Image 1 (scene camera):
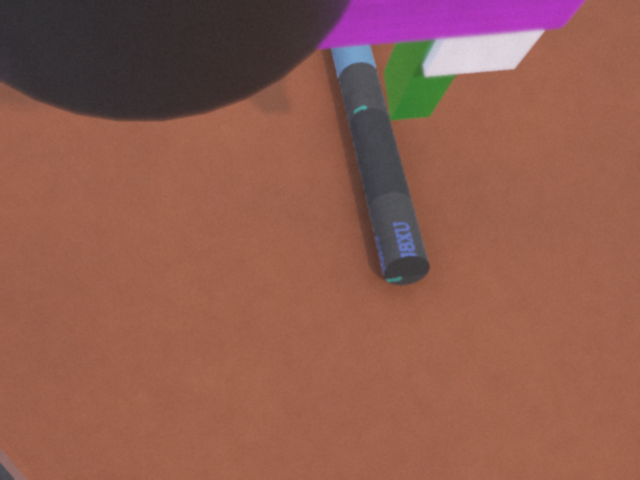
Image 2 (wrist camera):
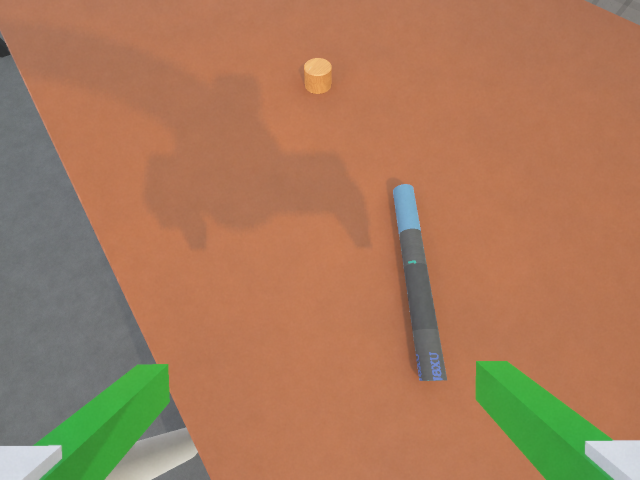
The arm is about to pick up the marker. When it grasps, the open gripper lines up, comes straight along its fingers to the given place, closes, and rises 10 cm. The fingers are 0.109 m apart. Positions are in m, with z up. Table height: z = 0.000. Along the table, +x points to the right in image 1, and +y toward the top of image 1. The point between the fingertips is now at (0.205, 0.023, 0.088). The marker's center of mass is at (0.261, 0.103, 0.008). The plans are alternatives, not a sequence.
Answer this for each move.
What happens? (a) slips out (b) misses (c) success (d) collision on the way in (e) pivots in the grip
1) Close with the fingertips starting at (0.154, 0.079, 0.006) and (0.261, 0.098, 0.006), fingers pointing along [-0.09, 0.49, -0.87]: d
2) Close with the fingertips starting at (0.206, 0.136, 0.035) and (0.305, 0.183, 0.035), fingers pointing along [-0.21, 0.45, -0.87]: b
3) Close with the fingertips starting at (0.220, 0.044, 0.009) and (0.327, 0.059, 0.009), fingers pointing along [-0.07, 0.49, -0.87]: c
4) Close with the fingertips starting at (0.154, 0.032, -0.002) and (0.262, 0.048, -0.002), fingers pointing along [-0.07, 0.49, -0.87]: d
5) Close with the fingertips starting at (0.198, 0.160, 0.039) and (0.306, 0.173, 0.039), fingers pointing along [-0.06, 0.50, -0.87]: b
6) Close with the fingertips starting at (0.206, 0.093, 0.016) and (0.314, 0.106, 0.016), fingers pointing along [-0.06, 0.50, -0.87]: a
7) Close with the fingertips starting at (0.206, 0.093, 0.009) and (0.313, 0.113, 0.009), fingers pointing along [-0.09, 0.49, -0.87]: c
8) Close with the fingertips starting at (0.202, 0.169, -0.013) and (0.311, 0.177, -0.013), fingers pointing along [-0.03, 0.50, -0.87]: d
